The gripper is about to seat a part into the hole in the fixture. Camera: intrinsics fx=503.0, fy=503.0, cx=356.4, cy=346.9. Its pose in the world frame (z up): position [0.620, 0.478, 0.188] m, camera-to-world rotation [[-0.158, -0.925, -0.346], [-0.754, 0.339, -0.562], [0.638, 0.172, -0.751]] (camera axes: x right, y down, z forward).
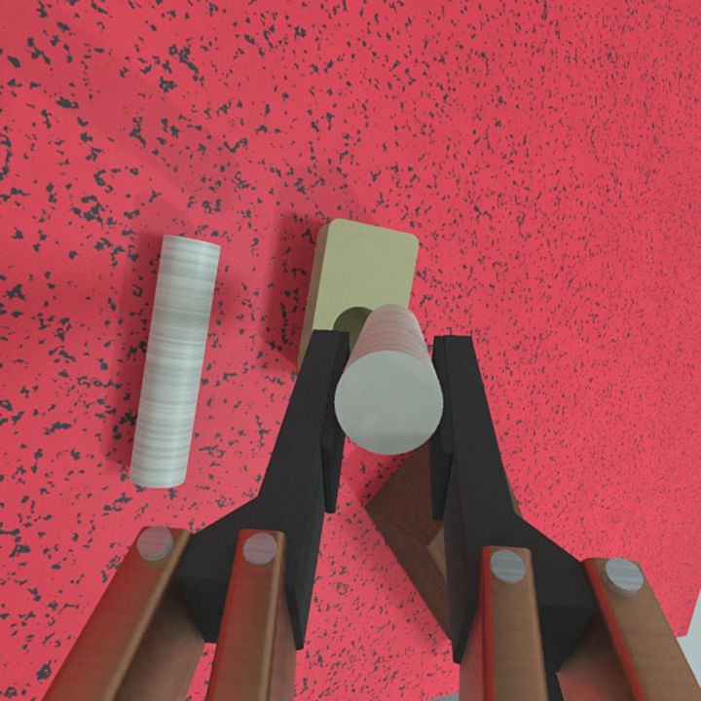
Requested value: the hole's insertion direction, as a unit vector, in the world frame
[-0.18, -0.39, -0.90]
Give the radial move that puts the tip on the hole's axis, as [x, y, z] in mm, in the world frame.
[-3.3, 3.4, -0.8]
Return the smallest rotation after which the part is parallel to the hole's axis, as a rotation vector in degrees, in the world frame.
[19, -2, -3]
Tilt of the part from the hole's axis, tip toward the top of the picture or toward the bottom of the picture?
up
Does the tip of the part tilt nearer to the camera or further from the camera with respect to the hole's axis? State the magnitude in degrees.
17 degrees further
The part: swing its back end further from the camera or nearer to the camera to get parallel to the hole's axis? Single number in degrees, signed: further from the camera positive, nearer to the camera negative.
+17
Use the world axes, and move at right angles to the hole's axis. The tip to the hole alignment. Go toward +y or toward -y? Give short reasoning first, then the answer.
Move toward the bottom of the picture ≈ 4.7 mm, along [-0.84, 0.54, -0.07]
Move further from the camera ≈ -1.1 mm, along [-0.51, -0.75, 0.42]
y: 4.7 × 0.54 + -1.1 × -0.75 = 3.4 mm
Final answer: +y
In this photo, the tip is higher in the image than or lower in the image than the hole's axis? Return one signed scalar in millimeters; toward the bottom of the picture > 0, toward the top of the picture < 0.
-4.7
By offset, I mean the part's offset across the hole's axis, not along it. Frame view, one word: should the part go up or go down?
down
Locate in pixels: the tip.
(391, 331)
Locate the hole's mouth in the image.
(358, 333)
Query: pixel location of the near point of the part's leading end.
(365, 321)
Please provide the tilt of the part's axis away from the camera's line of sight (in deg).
9
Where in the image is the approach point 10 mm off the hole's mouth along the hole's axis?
(364, 335)
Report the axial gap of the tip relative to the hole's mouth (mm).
35.0
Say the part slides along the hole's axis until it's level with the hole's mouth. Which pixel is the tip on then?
(364, 323)
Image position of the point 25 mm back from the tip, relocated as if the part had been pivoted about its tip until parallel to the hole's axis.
(418, 339)
